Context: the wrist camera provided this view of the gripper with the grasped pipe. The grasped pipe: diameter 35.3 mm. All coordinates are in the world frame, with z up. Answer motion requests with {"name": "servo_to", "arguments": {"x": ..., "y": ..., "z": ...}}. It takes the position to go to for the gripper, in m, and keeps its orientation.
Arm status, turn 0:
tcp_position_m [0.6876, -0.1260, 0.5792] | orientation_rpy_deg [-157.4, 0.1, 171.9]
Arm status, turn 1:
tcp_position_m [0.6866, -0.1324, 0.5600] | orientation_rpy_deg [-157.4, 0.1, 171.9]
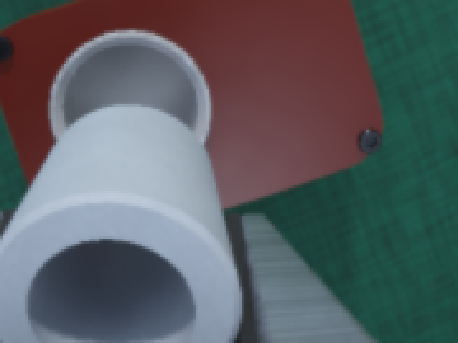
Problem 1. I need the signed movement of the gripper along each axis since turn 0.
[-0.0010, -0.0064, -0.0192]
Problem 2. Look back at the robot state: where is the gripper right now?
[0.6866, -0.1324, 0.5600]
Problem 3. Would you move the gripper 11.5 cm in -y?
{"name": "servo_to", "arguments": {"x": 0.6866, "y": -0.2474, "z": 0.5600}}
